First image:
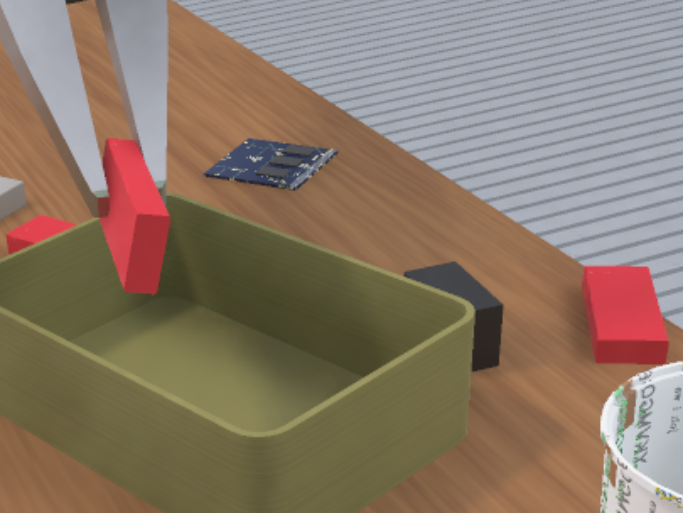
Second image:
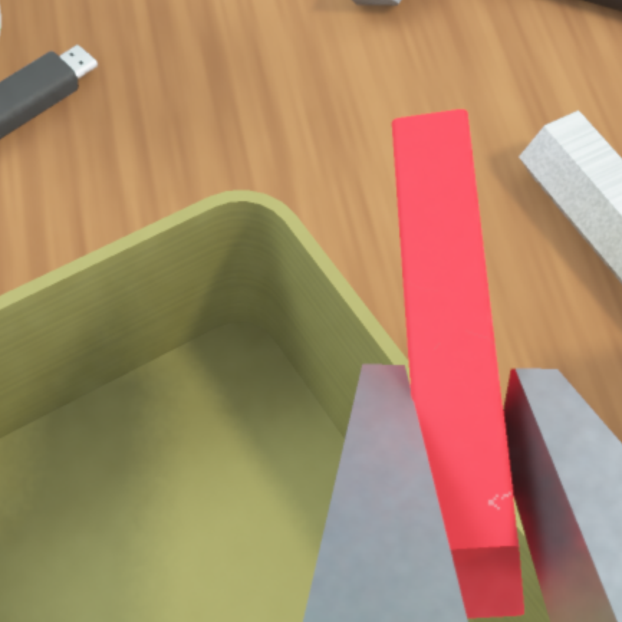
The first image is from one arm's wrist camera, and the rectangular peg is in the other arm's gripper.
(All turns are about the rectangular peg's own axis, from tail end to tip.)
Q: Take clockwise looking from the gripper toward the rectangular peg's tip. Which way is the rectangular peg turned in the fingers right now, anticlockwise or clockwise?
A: anticlockwise
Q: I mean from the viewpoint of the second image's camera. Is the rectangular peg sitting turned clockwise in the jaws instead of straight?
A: no
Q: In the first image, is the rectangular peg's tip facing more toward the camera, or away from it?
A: toward
